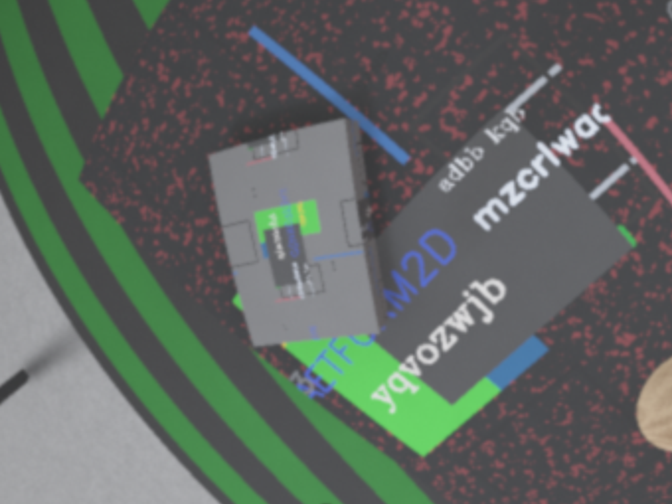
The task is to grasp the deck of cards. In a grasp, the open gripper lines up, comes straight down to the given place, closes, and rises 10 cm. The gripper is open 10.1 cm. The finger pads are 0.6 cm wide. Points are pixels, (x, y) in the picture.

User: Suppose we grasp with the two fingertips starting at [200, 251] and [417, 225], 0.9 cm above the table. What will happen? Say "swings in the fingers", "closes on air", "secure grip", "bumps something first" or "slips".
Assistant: secure grip
